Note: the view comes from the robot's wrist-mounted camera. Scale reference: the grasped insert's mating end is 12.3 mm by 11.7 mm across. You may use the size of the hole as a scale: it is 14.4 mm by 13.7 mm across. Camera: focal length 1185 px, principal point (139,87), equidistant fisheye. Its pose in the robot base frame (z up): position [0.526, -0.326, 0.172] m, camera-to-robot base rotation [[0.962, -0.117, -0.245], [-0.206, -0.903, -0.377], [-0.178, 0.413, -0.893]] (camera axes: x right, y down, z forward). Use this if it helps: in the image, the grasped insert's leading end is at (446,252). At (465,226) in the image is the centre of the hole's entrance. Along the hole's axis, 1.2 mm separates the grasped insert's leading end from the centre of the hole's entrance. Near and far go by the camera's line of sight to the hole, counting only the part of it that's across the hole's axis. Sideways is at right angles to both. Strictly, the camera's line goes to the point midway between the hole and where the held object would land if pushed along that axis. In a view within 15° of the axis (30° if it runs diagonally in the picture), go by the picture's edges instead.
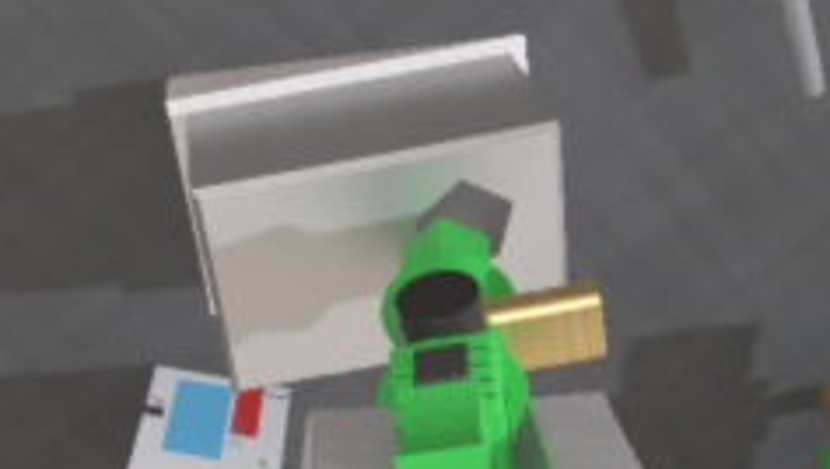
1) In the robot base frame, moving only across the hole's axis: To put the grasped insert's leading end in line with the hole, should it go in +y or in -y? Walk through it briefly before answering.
Move right ≈ 4.0 mm, along [0.95, 0.26, -0.16]
Move away from the camera ≈ -2.0 mm, along [0.26, -0.97, -0.04]
y: 4.0 × 0.26 + -2.0 × -0.97 = 3.0 mm
Answer: +y

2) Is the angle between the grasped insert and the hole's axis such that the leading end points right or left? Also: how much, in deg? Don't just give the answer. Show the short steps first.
Leading end at (446,252)
30 mm back along its center line: (453,388)
If it were straight, that would be at (497,381)
The difference has a component of 43.5 px left
At about 8.43 px/mm, that's 43.5 / 8.43 = 5.2 mm
Its back end leans asin(5.2 / 30) = 10° that way, so its leading end points right
Answer: Right, 10°

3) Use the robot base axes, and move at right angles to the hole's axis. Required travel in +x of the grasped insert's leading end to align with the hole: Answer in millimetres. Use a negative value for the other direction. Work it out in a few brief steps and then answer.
Move right ≈ 4.0 mm, along [0.95, 0.26, -0.16]
Move away from the camera ≈ -2.0 mm, along [0.26, -0.97, -0.04]
x: 4.0 × 0.95 + -2.0 × 0.26 = 3.3 mm
Answer: 3.3

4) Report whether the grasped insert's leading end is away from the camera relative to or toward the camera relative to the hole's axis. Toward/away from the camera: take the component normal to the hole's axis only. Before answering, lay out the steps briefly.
Leading end at (446,252), hole at (465,226)
Gap along the axis ≈ 1.2 mm
Pushed straight in, it lands at (444,248)
Its miss has a component of 11.8 px away from the camera
Scale that way ≈ 5.95 px/mm
Offset = 11.8 / 5.95 = 2.0 mm
Answer: Away

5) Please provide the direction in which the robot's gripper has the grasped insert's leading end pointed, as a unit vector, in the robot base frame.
[0.01, 0.00, -1.00]

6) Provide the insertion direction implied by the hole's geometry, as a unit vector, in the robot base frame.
[-0.16, 0.00, -0.99]

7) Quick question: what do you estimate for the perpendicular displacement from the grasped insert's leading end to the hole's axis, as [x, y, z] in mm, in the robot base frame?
[3.3, 2.9, -0.5]
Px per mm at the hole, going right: 7.1
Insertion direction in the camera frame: [0.02, -0.39, 0.92]
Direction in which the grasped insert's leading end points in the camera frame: [0.19, -0.42, 0.89]
